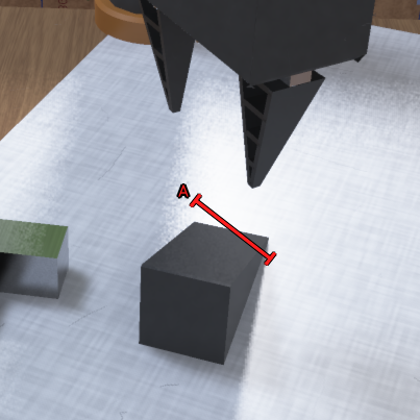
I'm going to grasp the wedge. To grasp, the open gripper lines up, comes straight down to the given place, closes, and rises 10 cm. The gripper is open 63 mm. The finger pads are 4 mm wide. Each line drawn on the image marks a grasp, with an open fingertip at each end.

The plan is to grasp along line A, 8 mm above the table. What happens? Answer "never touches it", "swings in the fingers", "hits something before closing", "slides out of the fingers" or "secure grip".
slides out of the fingers
